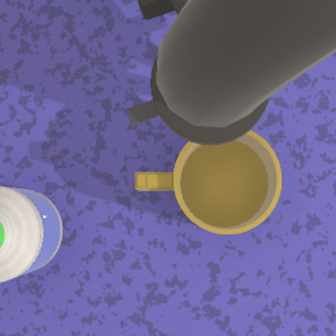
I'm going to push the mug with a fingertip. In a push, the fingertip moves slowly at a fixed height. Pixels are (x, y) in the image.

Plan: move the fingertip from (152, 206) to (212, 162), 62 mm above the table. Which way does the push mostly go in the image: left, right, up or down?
right

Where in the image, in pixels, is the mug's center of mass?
(217, 181)

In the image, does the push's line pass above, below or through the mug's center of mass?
Above it

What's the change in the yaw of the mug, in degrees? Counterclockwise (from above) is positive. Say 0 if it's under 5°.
-22
